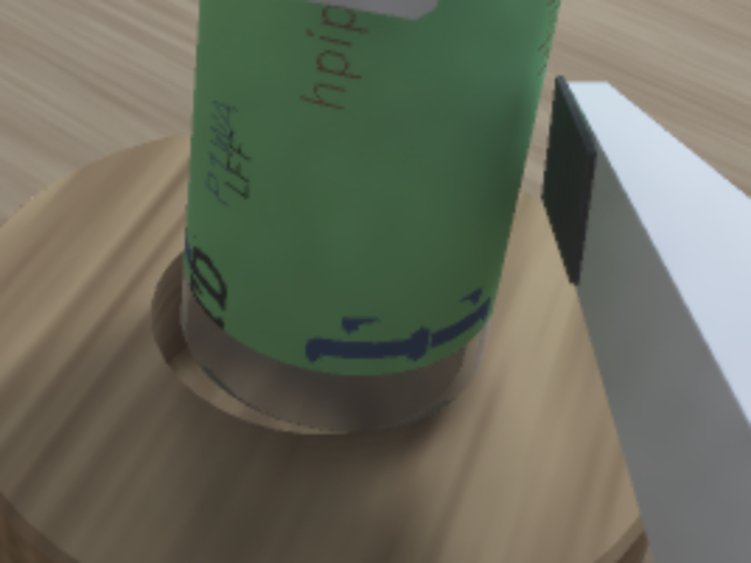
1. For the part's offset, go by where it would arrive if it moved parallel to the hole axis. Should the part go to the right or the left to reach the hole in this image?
The left

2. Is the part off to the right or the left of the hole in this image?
The right

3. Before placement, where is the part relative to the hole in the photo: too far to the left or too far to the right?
It's too far to the right.

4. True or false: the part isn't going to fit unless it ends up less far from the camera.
False

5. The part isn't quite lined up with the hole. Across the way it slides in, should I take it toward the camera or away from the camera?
away
